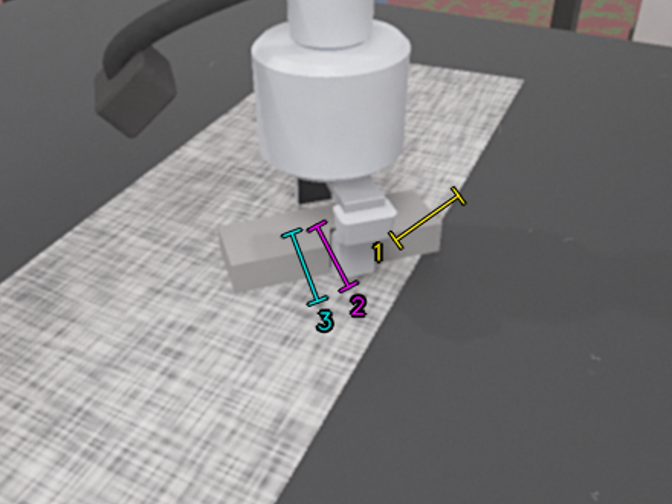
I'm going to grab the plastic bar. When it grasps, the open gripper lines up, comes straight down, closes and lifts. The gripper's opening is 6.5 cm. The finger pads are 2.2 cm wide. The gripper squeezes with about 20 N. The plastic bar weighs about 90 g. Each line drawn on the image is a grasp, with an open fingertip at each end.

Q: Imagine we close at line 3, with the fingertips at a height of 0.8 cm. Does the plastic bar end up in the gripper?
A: No.
